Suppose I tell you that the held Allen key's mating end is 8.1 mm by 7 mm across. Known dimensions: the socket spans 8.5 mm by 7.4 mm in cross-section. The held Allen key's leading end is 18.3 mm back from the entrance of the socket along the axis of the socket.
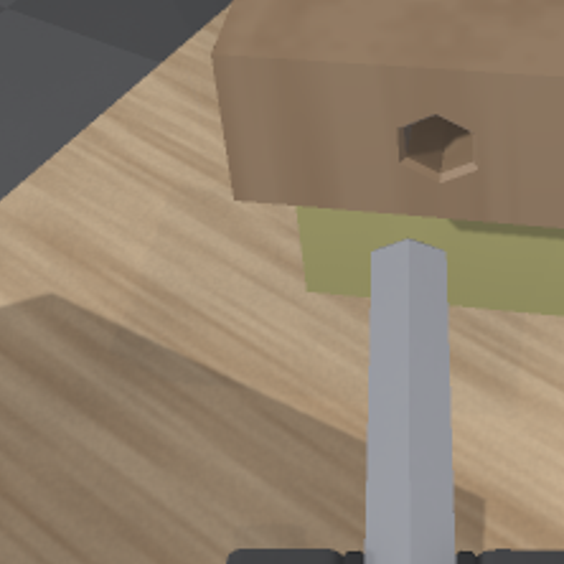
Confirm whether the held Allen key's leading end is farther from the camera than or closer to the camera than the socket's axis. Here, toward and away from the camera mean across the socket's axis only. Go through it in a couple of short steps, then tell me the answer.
Leading end at (409, 259), socket at (437, 149)
Gap along the axis ≈ 18.3 mm
Pushed straight in, it lands at (434, 118)
Its miss has a component of 28.9 px closer to the camera
Scale that way ≈ 6.87 px/mm
Offset = 28.9 / 6.87 = 4.2 mm
Answer: closer
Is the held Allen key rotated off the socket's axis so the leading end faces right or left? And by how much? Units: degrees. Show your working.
Leading end at (409, 259)
20 mm back along its center line: (409, 486)
If it were straight, that would be at (372, 464)
The difference has a component of 40.5 px right
At about 12.4 px/mm, that's 40.5 / 12.4 = 3.3 mm
Its tail end leans asin(3.3 / 20) = 9° that way, so its leading end points left
Answer: left, 9°
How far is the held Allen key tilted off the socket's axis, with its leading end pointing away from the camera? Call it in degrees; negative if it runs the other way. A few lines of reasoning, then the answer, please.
If it were straight, the held Allen key would be seen about 50° from end-on
It's seen about 57° from end-on
Its tail end leans 57 - 50 = 7° farther from the camera, so its leading end points closer to the camera
Answer: -7
